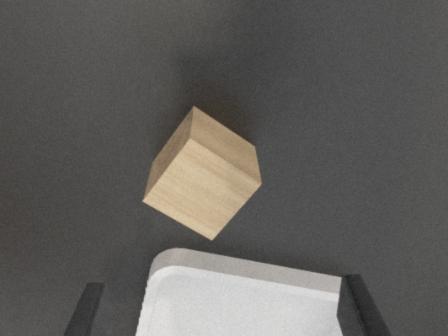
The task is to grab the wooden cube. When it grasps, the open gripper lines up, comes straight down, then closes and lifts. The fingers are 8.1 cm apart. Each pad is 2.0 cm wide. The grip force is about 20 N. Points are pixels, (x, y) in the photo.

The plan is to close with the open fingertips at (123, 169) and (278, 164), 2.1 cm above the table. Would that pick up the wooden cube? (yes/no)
yes
